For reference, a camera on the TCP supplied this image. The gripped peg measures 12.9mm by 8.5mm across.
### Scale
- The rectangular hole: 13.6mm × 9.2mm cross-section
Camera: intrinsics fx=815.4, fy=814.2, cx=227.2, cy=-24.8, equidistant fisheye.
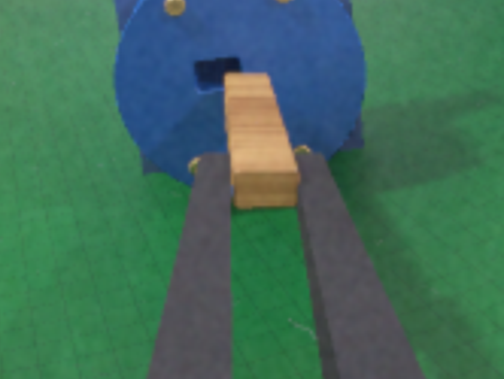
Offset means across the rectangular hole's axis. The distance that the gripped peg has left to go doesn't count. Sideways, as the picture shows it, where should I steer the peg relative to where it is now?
Further left

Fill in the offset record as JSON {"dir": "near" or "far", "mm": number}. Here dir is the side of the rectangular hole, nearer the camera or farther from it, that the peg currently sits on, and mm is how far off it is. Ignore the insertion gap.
{"dir": "far", "mm": 3.4}

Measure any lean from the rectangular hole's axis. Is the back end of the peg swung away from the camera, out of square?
No

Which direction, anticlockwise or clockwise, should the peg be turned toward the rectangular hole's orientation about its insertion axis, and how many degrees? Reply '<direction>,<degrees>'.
anticlockwise,7

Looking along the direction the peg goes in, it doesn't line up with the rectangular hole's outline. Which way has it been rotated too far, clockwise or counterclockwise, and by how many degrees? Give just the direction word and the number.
clockwise 7

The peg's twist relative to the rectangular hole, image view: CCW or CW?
CW

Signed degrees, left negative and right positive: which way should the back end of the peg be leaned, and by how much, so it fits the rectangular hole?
-2°

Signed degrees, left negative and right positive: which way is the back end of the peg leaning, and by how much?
+2°

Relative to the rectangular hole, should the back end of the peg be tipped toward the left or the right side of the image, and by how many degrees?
Toward the left side, 2 degrees
